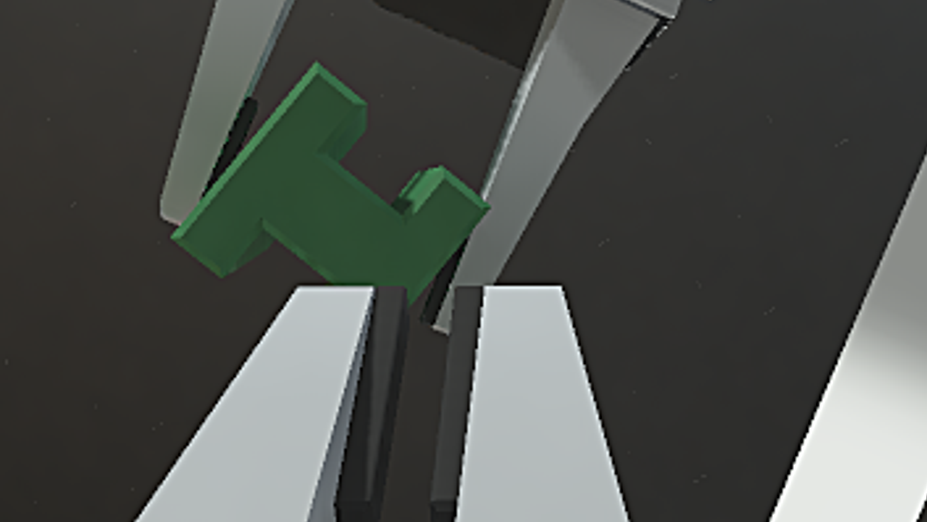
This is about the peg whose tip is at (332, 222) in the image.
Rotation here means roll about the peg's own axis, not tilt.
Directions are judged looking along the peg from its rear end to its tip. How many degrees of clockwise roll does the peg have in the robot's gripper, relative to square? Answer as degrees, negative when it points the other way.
-16.6
